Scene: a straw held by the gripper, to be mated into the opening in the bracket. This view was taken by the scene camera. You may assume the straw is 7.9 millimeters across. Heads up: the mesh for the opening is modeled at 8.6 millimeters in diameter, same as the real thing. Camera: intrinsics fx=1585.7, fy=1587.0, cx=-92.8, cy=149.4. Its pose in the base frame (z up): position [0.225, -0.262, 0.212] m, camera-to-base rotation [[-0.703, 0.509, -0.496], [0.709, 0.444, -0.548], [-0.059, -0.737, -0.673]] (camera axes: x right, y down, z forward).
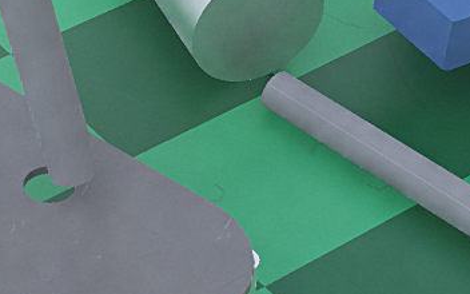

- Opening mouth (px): [49, 184]
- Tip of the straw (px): [73, 170]
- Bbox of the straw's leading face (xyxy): [49, 155, 97, 187]
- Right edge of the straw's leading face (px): [97, 166]
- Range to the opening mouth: 25.9 cm
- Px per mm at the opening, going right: 6.2
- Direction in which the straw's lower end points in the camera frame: [0.28, 0.77, 0.58]
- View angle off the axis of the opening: 46.2°
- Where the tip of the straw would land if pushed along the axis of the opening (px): [73, 190]
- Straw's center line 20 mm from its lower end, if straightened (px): [75, 74]
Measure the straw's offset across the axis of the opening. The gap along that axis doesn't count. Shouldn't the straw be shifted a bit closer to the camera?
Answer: No
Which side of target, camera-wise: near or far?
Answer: Near.
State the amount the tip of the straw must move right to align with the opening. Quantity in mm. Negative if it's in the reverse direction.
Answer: -3.8
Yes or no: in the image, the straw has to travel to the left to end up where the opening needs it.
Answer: Yes
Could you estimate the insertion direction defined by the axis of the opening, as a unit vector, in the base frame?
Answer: [0.00, 0.00, -1.00]
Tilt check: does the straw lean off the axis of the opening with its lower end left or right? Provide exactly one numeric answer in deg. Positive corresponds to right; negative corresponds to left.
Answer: +13.3
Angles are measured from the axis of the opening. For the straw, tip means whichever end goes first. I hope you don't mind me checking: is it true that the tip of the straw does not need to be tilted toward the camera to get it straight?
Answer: Yes
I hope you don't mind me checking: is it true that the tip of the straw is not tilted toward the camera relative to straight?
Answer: No
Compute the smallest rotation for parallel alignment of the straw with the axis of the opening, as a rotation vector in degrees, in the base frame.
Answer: [-13, -5, 0]
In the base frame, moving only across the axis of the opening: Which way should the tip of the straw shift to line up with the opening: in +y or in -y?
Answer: -y
